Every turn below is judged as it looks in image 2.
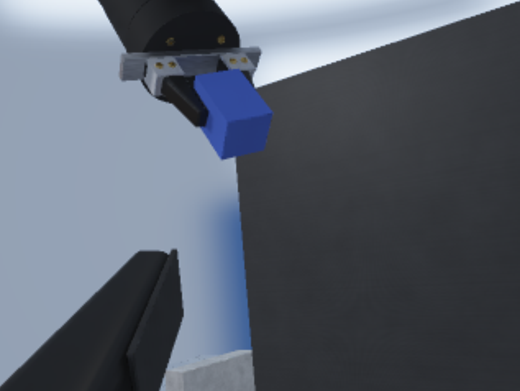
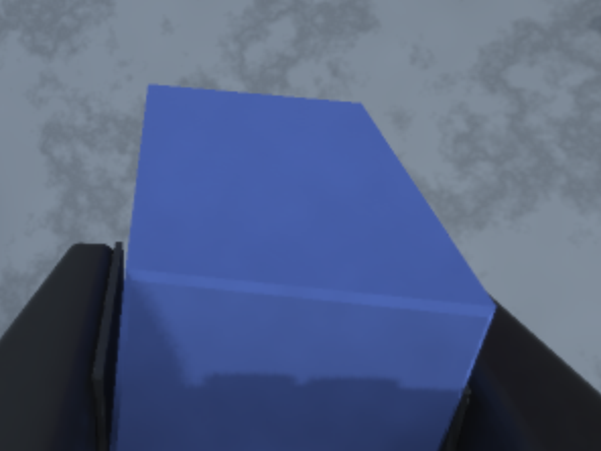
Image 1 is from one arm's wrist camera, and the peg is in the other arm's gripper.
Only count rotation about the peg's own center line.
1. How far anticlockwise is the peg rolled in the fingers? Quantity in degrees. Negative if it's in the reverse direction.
-5
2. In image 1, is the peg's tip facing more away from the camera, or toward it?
Toward
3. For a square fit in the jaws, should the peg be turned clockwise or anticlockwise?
Anticlockwise
